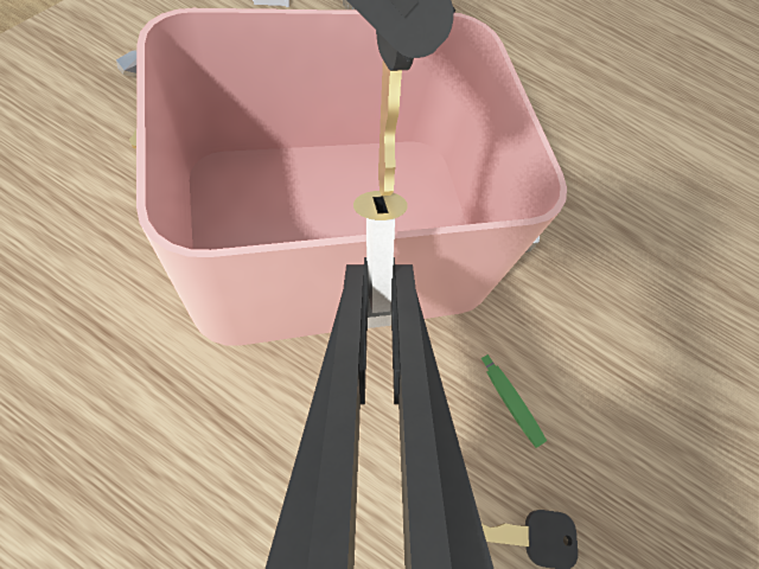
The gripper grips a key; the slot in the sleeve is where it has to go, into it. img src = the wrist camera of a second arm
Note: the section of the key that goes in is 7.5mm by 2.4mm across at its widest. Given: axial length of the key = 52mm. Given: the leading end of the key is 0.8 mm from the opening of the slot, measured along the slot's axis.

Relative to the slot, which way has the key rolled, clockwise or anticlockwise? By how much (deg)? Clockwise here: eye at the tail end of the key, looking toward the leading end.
1.8° anticlockwise
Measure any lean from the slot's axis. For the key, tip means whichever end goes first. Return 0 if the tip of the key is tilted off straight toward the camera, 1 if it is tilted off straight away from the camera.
1
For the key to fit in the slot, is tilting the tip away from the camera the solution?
No
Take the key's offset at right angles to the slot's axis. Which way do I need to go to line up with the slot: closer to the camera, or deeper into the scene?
Closer to the camera.
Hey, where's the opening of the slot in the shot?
(380, 205)
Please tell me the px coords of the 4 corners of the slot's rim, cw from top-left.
(372, 197), (383, 196), (388, 213), (377, 214)
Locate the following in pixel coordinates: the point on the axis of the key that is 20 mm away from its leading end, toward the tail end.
(389, 117)
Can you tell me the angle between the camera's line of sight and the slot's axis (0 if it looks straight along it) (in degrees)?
57.4
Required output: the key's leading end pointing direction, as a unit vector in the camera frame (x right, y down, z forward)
[-0.04, 0.71, 0.70]
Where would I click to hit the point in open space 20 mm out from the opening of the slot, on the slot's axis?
(382, 127)
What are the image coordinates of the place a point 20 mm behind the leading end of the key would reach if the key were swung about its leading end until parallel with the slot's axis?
(387, 115)
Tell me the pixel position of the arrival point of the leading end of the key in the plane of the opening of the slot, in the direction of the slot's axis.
(385, 195)
